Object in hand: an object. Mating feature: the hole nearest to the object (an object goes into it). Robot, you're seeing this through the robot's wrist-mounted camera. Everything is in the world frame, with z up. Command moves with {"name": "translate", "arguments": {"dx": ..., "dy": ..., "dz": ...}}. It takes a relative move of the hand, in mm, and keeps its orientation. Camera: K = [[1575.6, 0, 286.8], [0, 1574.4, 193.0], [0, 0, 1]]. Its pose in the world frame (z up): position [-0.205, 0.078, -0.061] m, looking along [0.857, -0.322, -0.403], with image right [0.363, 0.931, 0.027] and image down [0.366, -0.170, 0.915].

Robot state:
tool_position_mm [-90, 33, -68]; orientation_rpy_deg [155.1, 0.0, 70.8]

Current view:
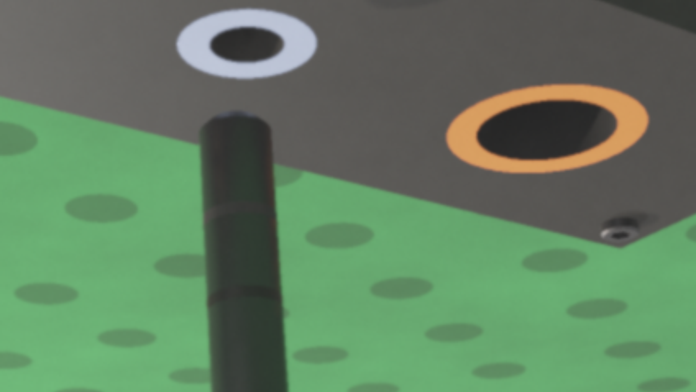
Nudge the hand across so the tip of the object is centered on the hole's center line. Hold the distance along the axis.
{"name": "translate", "arguments": {"dx": 0, "dy": 1, "dz": 0}}
